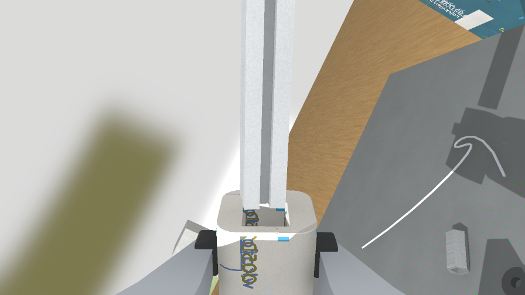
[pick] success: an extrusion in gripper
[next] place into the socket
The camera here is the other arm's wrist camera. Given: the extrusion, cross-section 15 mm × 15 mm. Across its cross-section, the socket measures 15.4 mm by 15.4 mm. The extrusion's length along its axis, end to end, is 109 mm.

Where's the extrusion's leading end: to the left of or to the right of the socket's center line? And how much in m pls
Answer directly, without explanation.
Left, 0.0016 m
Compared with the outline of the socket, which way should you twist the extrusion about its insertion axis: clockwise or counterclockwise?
Twist it clockwise.
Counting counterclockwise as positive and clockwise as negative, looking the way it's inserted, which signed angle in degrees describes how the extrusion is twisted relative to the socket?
10°
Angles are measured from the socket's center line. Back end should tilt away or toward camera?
toward
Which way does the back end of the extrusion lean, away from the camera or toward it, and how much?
Away from the camera, 3 degrees.
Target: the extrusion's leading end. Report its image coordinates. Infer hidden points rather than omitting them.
(261, 199)
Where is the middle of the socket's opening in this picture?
(265, 213)
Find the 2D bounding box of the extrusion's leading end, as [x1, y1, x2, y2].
[239, 191, 285, 209]
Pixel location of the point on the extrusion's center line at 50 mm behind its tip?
(265, 64)
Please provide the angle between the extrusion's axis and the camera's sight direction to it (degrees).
65°
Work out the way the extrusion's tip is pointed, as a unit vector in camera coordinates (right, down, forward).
[-0.03, 0.96, 0.29]
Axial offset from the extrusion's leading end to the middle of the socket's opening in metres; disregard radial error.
0.0059 m
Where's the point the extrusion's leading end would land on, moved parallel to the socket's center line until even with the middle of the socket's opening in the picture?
(261, 213)
